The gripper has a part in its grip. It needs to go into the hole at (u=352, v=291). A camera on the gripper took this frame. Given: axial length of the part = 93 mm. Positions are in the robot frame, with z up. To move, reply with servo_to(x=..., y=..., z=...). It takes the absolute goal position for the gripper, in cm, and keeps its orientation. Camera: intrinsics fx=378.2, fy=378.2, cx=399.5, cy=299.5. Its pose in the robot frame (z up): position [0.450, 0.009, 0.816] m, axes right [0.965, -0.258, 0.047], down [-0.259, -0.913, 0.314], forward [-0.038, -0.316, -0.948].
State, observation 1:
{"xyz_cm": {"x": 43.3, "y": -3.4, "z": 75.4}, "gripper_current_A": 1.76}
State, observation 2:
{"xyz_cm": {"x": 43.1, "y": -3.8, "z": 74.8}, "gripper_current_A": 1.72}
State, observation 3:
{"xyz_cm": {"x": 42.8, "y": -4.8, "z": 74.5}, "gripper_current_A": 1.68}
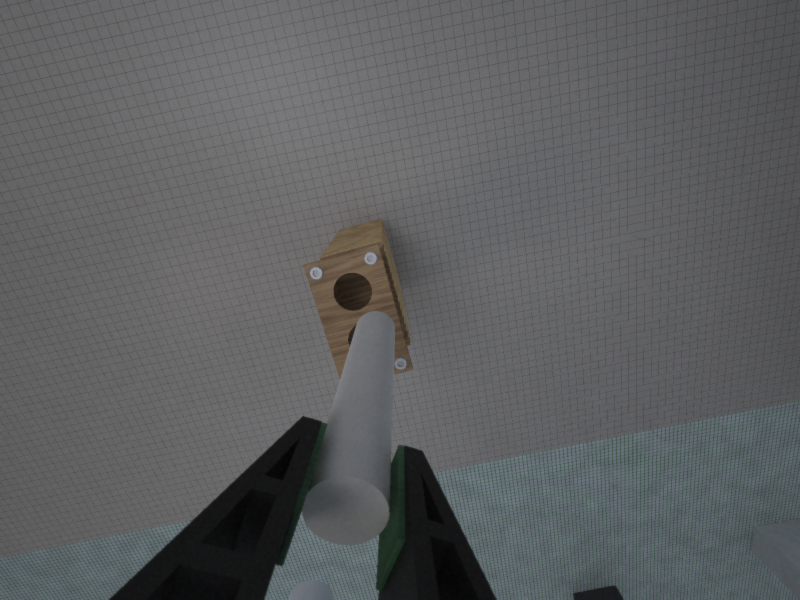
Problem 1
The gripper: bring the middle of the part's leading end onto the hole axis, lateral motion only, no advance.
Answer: servo_to(x=41.8, y=-3.5, z=74.3)
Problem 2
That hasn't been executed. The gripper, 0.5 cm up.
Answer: servo_to(x=42.8, y=-4.8, z=75.0)
